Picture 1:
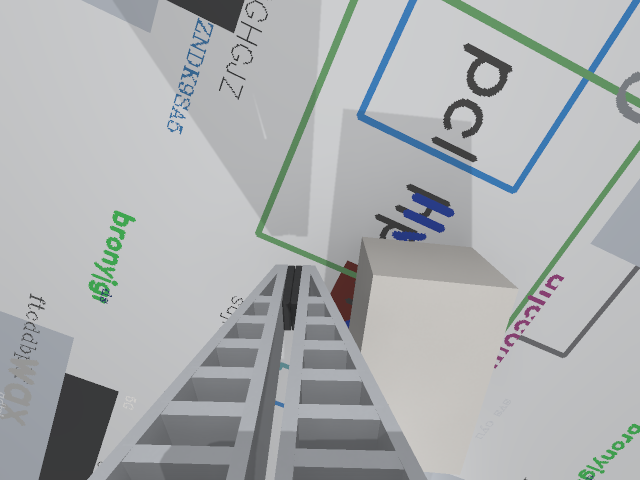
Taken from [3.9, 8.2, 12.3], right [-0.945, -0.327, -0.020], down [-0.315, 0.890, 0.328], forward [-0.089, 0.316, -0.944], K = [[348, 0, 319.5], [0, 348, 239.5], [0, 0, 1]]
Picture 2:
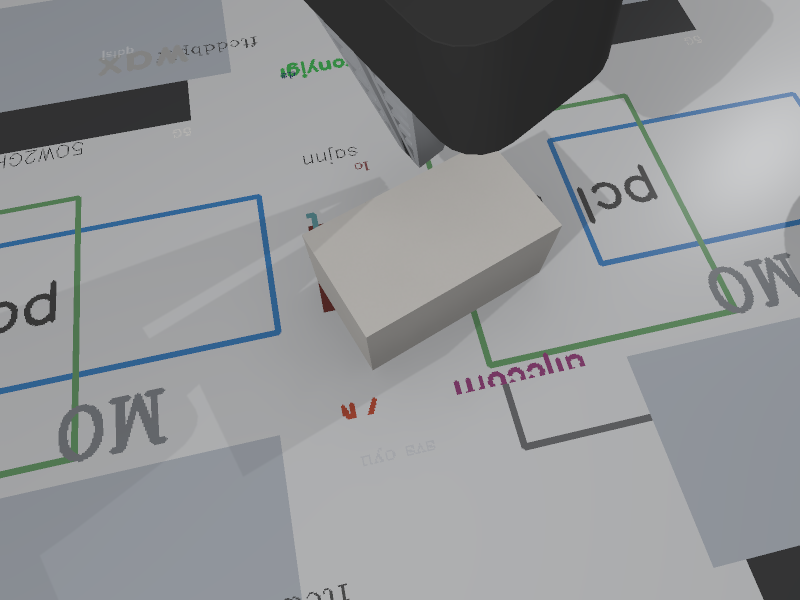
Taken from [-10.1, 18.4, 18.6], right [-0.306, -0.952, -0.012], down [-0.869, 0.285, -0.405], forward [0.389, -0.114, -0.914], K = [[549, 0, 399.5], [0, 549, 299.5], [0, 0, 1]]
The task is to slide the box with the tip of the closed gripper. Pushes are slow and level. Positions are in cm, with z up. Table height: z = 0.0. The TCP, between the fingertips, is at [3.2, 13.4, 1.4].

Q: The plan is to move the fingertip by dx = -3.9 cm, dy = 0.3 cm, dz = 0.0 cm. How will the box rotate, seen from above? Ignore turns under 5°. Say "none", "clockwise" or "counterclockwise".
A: clockwise

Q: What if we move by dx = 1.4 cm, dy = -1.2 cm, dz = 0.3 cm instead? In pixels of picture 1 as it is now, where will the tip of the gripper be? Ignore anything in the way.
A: [264, 236]

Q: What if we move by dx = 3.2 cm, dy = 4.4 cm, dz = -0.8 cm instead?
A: [186, 338]
